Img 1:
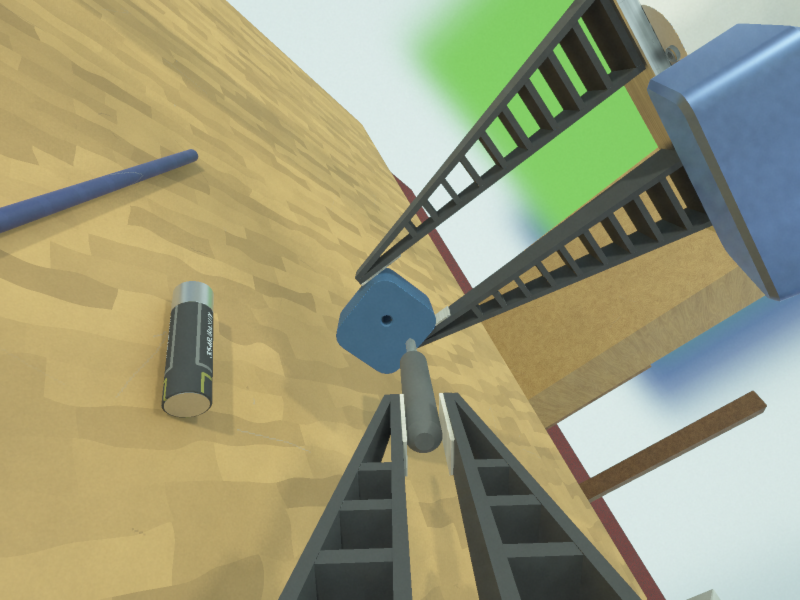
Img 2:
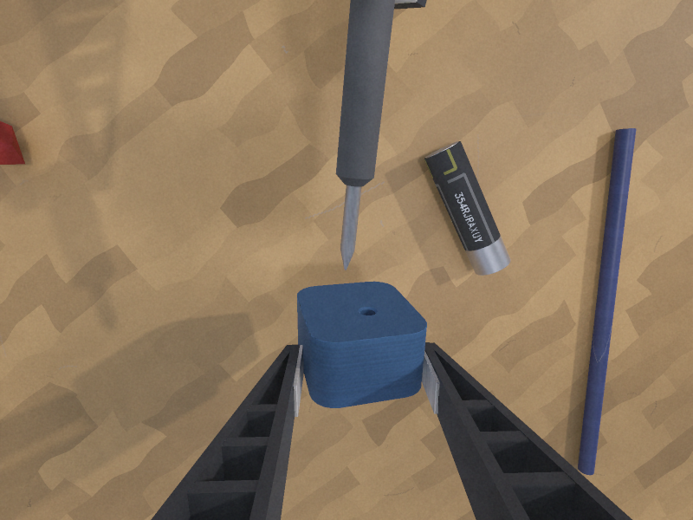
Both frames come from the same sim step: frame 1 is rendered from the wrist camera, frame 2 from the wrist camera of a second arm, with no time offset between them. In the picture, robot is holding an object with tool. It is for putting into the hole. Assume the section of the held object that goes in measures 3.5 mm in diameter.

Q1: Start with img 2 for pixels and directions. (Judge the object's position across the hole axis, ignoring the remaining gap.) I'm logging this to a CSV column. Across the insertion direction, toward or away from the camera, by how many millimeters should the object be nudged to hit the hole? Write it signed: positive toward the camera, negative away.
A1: -5.6

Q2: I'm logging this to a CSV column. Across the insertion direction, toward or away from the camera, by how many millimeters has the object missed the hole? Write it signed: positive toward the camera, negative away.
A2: 5.6

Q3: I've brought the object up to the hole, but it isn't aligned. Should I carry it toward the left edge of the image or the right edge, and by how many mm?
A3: The right edge, 5.9 mm

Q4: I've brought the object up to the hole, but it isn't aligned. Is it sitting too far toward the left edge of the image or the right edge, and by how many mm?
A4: The left edge, 5.9 mm

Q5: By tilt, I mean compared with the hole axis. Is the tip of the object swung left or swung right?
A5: It's swung left.
